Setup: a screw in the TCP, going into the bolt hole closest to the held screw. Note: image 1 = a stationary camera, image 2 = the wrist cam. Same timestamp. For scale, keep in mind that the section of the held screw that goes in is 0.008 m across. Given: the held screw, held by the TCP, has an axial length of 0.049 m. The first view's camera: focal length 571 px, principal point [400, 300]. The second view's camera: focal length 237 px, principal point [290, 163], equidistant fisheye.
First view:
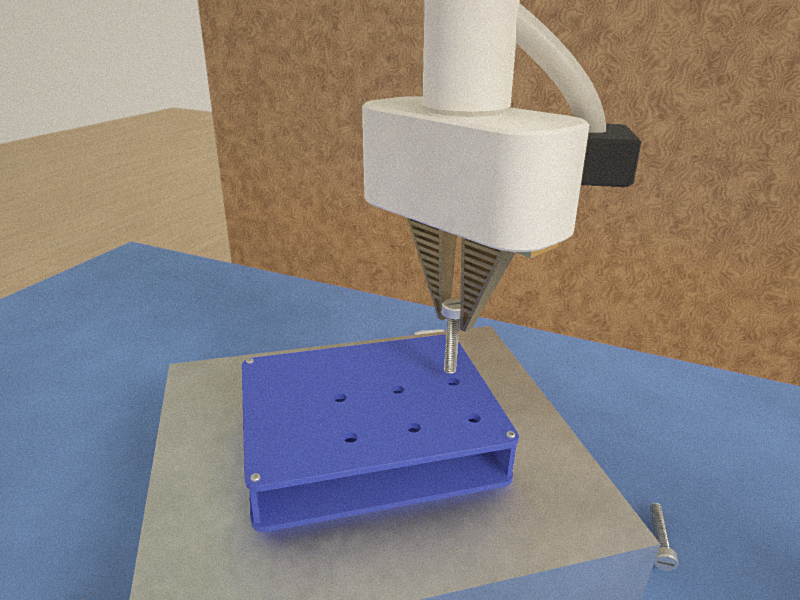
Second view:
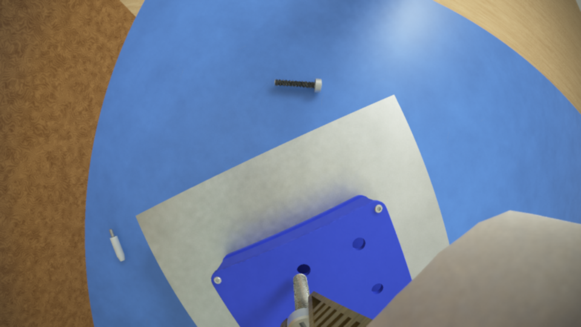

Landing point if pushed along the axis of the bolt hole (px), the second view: [299, 274]
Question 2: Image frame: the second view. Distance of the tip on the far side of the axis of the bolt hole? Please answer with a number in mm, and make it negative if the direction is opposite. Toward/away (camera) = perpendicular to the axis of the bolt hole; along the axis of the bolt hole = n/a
2.4
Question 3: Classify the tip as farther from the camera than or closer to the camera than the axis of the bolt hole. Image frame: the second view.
Farther
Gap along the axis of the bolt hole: 6.7 mm
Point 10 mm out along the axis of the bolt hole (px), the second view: [305, 277]
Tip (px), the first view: [449, 370]
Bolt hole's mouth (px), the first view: [453, 381]
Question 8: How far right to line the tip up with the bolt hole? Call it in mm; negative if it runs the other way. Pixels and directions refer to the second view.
3.1
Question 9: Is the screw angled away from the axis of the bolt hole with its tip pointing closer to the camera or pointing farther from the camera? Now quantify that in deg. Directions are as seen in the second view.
0.0°
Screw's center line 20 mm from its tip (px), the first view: [451, 344]
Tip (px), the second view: [299, 279]
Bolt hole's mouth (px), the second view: [303, 270]
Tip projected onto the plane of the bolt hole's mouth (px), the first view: [449, 378]
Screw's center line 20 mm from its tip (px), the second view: [302, 296]
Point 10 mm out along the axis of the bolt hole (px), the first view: [454, 368]
